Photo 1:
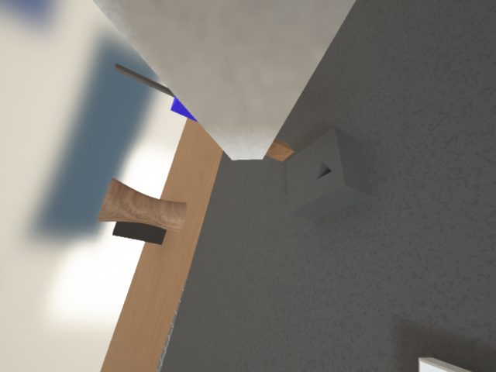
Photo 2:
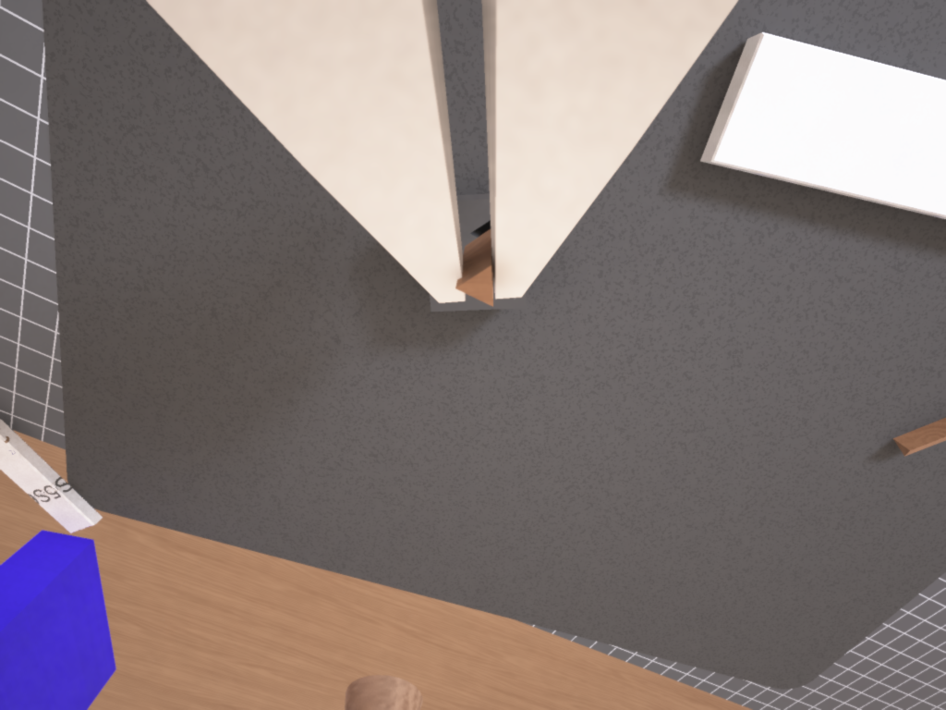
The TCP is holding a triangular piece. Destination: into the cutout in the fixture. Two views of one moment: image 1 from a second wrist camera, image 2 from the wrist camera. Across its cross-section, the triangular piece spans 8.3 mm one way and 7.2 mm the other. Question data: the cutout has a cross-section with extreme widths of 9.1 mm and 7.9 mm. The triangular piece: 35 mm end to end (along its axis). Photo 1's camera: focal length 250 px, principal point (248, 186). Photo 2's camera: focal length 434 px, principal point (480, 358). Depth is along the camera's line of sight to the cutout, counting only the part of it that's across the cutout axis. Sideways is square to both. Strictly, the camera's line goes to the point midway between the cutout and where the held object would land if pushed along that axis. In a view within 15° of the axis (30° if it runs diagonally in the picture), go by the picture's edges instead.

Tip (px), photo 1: (287, 152)
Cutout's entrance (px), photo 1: (323, 170)
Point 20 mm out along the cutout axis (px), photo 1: (289, 155)
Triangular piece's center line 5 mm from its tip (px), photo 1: (278, 148)
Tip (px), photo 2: (483, 245)
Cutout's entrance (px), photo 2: (486, 232)
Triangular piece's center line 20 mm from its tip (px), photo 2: (481, 265)
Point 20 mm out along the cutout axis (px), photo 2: (486, 245)
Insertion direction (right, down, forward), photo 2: [0.02, -0.43, 0.90]
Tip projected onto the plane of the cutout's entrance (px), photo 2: (484, 231)
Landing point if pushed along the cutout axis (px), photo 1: (323, 168)
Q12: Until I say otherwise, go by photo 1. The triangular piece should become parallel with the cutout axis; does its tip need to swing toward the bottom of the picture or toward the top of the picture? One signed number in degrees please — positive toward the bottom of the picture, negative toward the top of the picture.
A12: 1
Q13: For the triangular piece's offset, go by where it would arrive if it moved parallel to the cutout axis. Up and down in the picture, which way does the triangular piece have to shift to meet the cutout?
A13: Down
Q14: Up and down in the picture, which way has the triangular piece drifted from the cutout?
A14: Up
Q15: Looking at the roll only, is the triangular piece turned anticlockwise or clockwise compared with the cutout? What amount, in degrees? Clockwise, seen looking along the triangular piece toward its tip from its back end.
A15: 1° anticlockwise
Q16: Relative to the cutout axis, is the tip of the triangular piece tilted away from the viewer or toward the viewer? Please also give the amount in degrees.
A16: 2° toward
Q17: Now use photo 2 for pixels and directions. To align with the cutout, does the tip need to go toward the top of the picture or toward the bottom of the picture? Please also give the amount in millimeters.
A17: 0.4 mm down
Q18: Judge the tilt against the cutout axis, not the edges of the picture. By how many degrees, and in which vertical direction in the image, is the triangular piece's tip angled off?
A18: 2° up
